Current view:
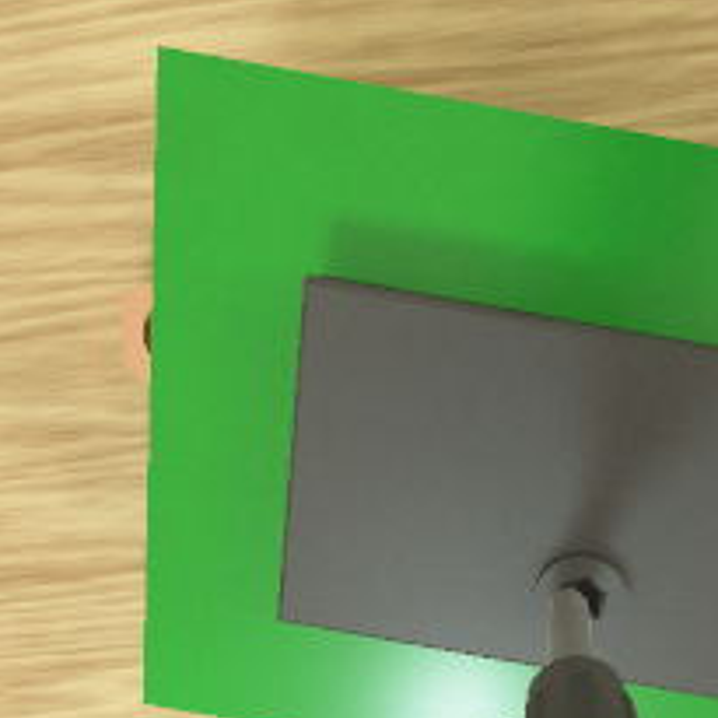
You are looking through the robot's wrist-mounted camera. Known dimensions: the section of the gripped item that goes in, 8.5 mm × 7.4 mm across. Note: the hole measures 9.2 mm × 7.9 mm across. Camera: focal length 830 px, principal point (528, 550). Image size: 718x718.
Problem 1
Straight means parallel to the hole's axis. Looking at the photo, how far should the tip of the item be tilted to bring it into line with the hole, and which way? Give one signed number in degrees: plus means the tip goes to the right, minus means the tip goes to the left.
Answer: 3°
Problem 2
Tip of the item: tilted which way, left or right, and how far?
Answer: 3° to the left
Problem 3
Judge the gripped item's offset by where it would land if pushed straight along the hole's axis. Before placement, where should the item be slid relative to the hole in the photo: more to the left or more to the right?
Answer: It should be slid more to the right.
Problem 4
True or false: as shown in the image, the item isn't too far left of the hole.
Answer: False
